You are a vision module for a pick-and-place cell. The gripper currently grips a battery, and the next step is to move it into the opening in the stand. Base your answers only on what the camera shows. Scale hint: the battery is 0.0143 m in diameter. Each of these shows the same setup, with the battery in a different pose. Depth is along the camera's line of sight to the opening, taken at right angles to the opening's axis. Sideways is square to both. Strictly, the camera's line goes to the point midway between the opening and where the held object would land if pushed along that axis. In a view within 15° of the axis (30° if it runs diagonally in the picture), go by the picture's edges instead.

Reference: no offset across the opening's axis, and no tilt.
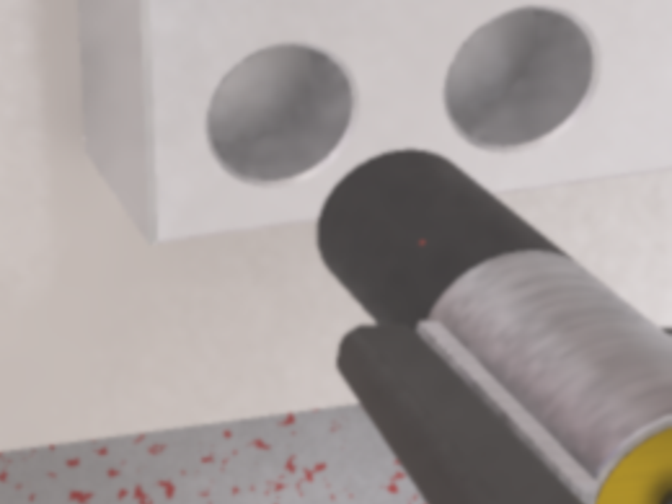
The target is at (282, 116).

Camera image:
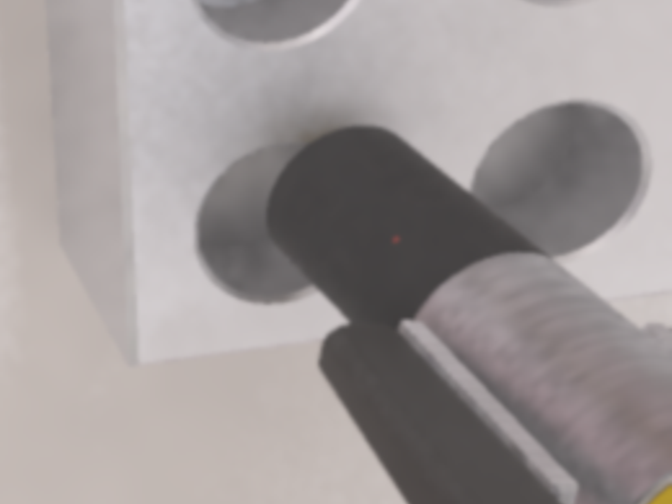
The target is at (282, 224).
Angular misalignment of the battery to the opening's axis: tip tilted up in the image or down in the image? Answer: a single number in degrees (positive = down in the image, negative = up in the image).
-6.0
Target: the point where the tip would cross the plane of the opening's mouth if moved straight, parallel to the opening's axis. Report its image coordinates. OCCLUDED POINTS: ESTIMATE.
(328, 184)

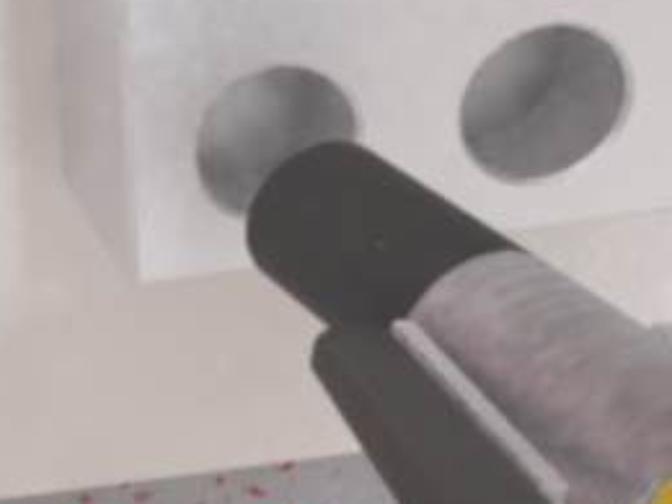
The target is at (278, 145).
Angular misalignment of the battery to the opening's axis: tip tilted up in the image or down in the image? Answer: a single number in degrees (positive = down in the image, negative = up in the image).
-2.2
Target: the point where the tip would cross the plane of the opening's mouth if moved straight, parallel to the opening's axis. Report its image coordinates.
(274, 169)

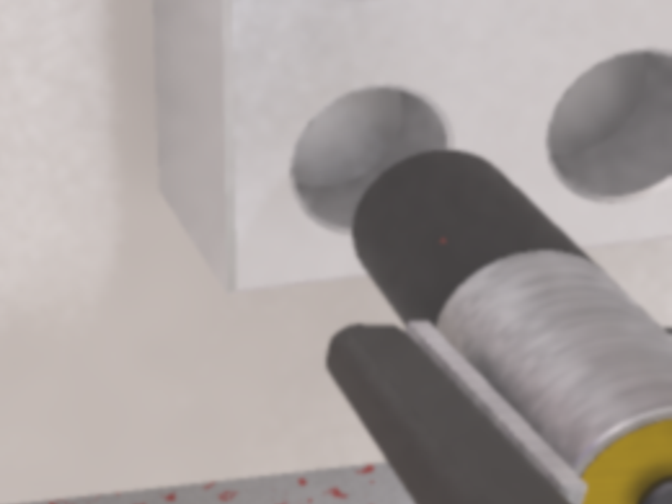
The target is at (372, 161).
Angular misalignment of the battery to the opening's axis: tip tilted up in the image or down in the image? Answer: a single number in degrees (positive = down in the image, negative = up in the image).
0.0
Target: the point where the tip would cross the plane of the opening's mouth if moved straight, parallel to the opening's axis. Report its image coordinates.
(360, 151)

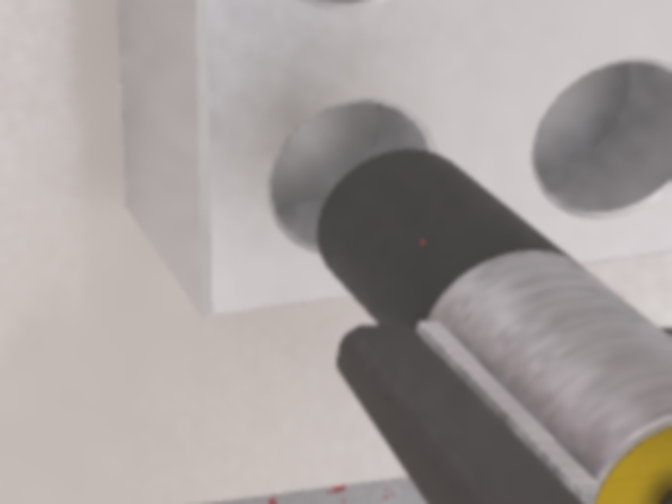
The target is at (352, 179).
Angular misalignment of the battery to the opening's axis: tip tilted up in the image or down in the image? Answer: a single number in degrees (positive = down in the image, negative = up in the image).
0.0
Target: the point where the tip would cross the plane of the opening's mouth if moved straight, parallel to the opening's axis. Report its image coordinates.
(349, 179)

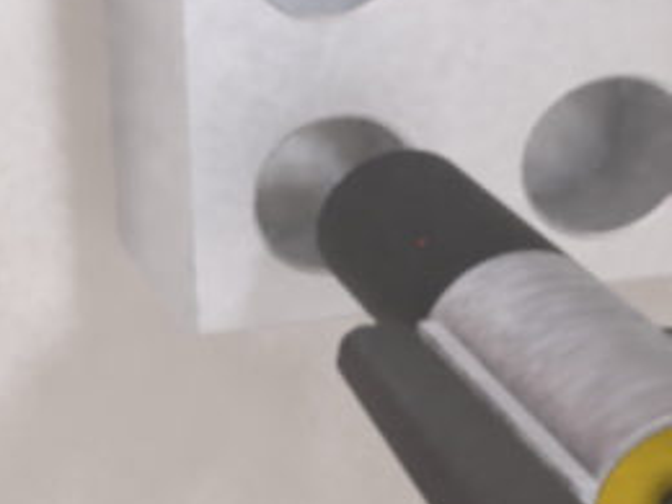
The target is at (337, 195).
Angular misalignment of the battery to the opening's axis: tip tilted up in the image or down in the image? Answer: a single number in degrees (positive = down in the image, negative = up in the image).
-4.1
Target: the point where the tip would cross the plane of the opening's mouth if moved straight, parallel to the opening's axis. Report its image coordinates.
(361, 195)

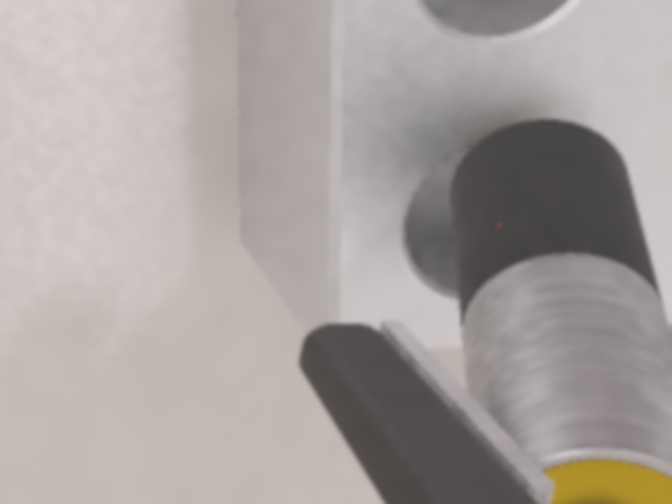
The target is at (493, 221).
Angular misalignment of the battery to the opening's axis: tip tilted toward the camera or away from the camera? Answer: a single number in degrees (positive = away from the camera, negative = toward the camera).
8.2
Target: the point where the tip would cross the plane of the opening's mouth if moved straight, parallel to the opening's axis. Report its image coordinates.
(525, 179)

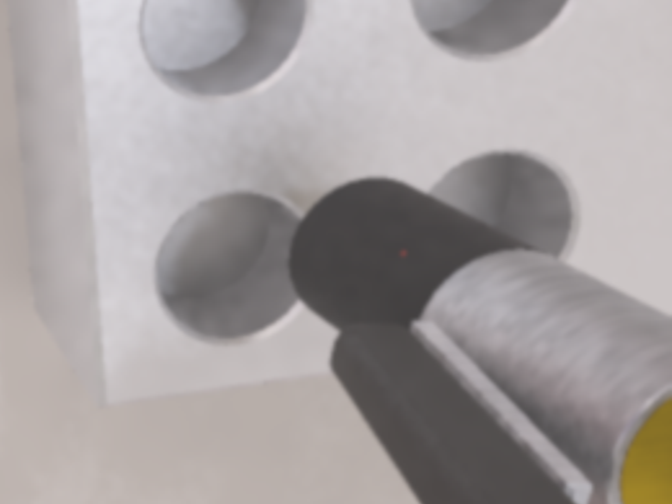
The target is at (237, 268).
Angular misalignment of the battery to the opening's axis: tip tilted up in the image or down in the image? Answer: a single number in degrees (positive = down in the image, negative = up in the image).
1.1
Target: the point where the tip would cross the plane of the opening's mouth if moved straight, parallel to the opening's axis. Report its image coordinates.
(320, 218)
